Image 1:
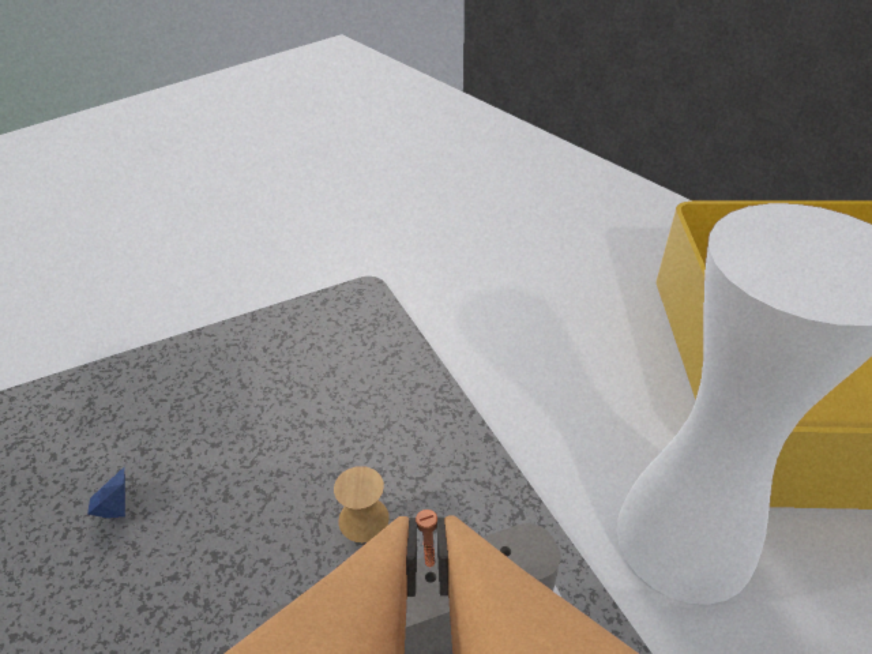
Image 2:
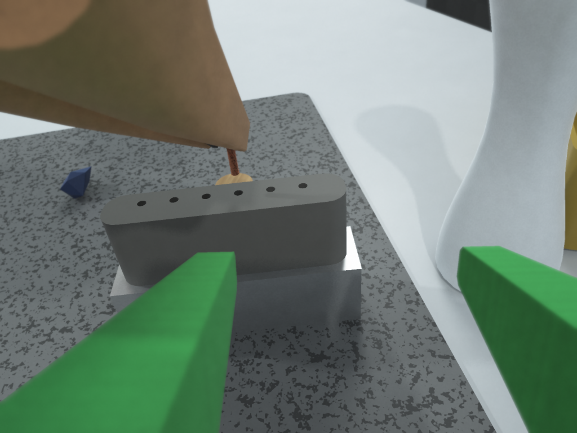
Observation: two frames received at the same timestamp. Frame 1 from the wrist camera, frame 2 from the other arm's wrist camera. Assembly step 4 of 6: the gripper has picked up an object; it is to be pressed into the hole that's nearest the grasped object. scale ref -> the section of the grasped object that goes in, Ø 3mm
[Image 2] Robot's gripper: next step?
Swing the object's top 3 degrees nearer to the camera, pivoting on its lower end. Then push it straight in.
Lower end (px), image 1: (430, 562)
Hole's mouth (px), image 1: (430, 577)
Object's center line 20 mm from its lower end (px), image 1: (427, 523)
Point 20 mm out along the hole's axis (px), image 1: (429, 542)
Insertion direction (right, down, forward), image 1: [0.03, 0.73, 0.68]
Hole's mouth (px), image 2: (238, 192)
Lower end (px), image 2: (235, 173)
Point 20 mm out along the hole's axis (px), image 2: (230, 146)
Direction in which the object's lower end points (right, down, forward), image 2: [0.09, 0.81, 0.58]
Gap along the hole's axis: 0.8 cm
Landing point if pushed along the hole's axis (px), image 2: (238, 192)
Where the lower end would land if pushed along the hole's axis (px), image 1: (430, 576)
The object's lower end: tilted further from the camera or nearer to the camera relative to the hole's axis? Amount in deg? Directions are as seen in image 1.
Nearer, 2 degrees
